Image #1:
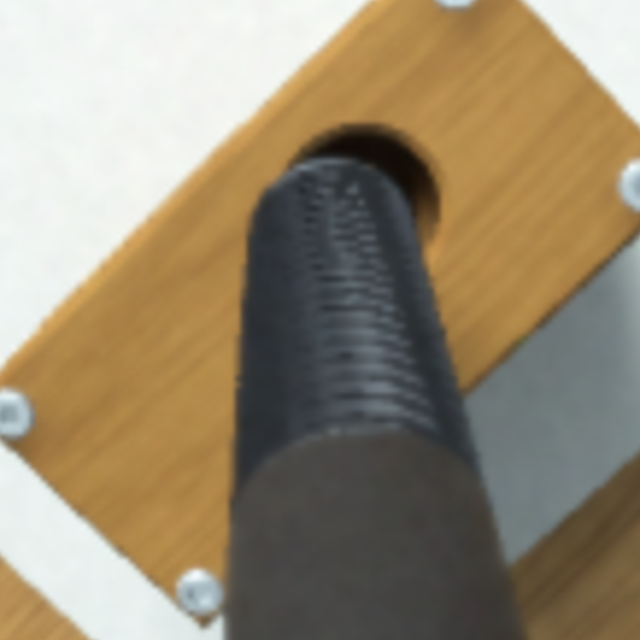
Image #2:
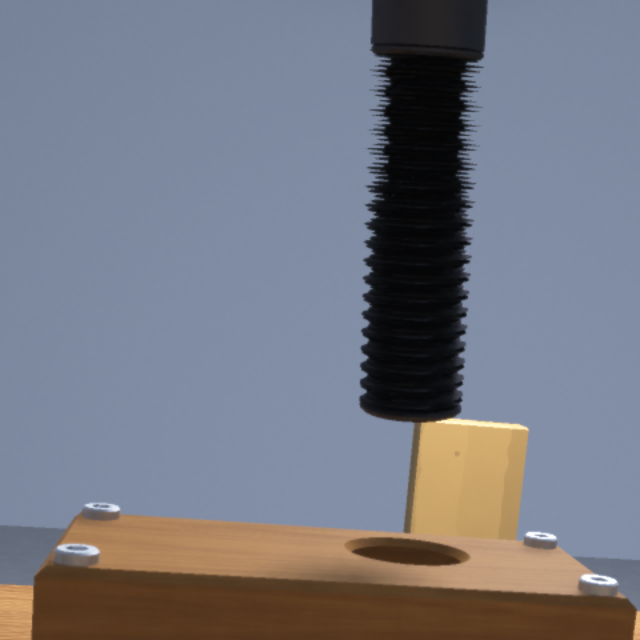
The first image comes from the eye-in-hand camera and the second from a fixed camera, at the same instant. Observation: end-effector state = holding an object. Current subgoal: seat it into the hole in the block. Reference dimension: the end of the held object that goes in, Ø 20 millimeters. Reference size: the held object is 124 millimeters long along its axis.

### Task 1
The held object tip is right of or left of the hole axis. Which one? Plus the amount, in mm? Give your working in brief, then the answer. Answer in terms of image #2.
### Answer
Tip at (410, 409), hole at (407, 550)
Gap along the axis ≈ 26.4 mm
Pushed straight in, it lands at (397, 546)
Its miss has a component of 10.6 px left
Scale that way ≈ 5.24 px/mm
Offset = 10.6 / 5.24 = 2.0 mm
Final answer: 2.0 mm left
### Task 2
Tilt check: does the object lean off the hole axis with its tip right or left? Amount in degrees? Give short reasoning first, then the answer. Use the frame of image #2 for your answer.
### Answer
Tip at (410, 409)
50 mm back along its center line: (423, 130)
If it were straight, that would be at (437, 135)
The difference has a component of 13.5 px left
At about 5.64 px/mm, that's 13.5 / 5.64 = 2.4 mm
Its tail end leans asin(2.4 / 50) = 3° that way, so its tip points right
Final answer: 3 deg right
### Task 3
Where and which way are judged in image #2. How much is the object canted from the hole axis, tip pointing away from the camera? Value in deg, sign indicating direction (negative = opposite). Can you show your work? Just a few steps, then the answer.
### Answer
If it were straight, the object would be seen about 85° from end-on
It's seen about 76° from end-on
Its tail end leans 85 - 76 = 9° towards the camera, so its tip points away from the camera
Final answer: 9
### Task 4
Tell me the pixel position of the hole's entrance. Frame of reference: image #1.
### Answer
(363, 210)
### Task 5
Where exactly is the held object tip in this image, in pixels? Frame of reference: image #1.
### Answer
(332, 235)
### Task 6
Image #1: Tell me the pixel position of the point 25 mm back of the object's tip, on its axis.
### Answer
(340, 325)
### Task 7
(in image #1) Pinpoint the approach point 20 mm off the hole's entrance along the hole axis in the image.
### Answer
(363, 238)
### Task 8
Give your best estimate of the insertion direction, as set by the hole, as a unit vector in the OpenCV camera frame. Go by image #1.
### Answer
[-0.09, -0.12, 0.99]
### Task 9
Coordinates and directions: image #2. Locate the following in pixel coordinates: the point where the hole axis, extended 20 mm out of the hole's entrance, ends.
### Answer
(417, 446)
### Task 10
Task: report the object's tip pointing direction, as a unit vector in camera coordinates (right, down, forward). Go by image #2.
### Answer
[-0.06, 0.94, 0.33]
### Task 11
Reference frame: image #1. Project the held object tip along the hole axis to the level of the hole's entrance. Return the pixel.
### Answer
(337, 198)
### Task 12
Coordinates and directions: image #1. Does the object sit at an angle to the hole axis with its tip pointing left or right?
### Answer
Left
